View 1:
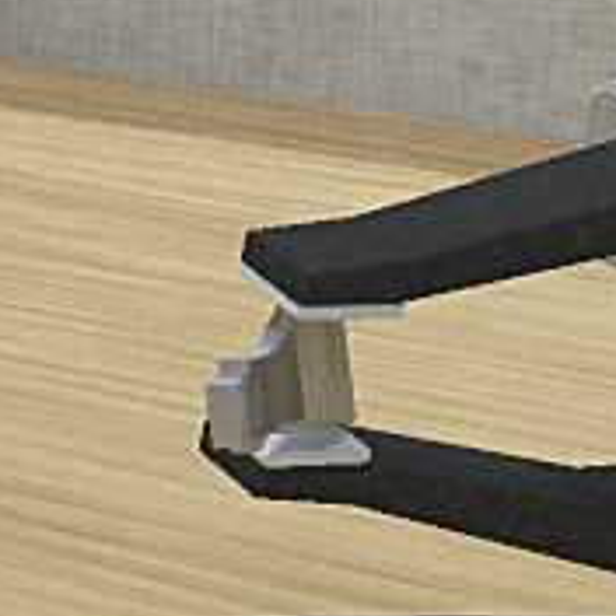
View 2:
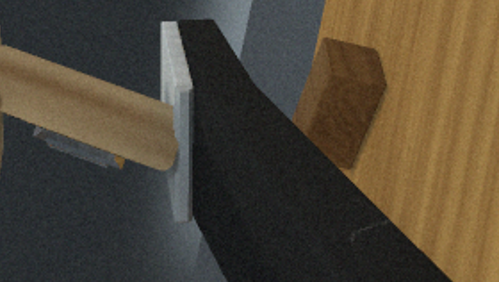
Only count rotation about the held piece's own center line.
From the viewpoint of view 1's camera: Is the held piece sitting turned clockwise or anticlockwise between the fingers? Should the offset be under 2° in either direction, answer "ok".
Anticlockwise
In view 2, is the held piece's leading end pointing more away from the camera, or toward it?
Away
